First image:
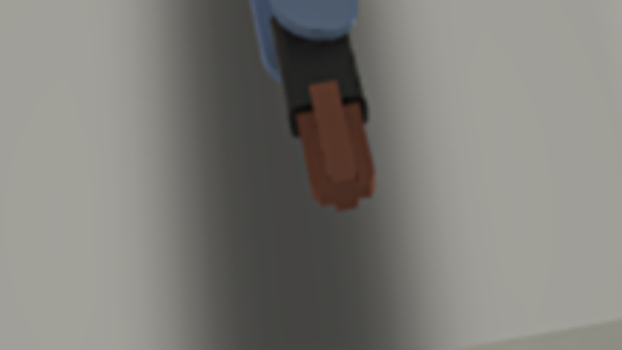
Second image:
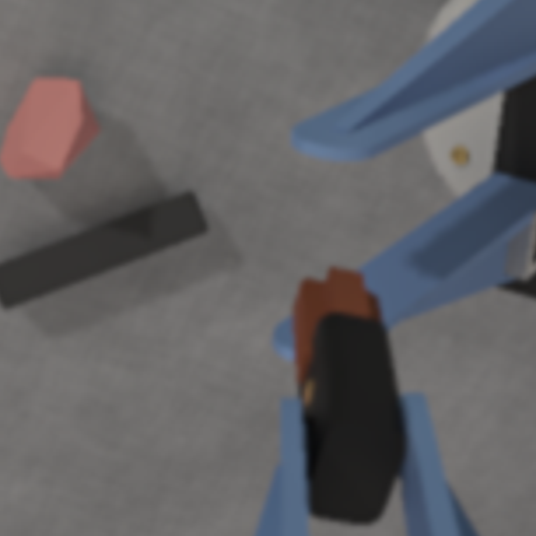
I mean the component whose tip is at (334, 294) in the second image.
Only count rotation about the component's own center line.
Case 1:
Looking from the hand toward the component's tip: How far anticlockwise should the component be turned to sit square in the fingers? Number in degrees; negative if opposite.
16

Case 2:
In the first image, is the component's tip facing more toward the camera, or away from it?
toward
